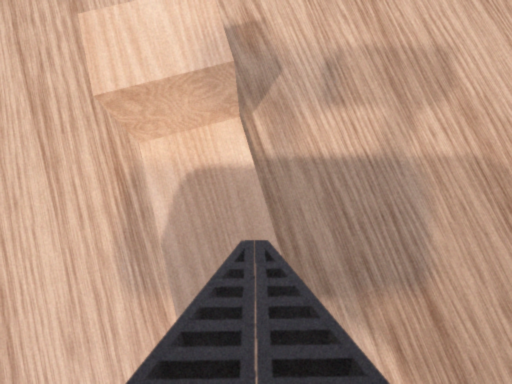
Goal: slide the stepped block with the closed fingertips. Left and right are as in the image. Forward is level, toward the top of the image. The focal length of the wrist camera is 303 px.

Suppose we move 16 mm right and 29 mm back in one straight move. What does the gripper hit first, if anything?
Nothing

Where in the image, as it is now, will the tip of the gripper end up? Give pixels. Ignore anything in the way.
(307, 342)
